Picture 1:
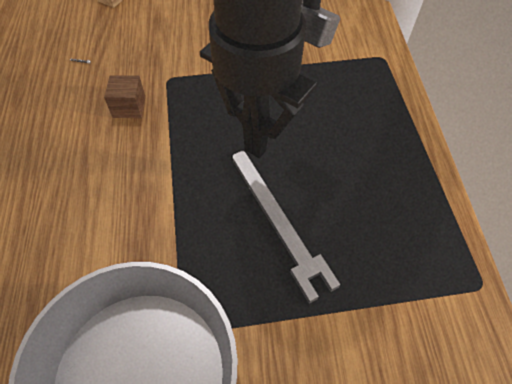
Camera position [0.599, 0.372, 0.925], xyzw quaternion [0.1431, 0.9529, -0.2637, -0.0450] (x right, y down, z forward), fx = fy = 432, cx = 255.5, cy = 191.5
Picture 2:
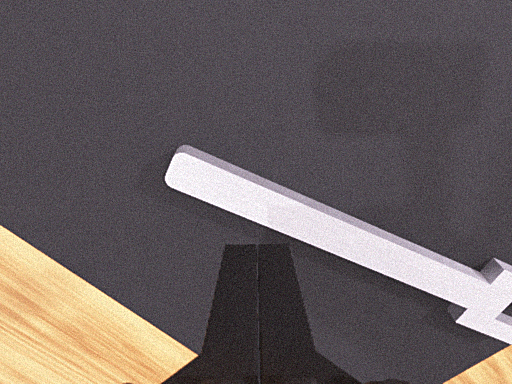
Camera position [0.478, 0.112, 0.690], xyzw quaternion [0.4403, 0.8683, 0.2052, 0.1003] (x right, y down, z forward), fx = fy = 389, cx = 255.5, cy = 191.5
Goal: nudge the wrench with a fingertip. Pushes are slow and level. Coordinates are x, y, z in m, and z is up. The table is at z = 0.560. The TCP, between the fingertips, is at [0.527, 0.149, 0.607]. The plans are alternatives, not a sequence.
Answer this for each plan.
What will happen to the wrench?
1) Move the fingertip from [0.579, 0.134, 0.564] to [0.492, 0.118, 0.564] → It slides, and turns clockwise by about 30° (seen from above).
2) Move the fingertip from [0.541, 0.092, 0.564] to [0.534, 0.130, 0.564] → It slides along with almost no turn.
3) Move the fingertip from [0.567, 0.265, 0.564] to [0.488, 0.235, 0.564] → It slides, and turns counterclockwise by about 30° (seen from above).
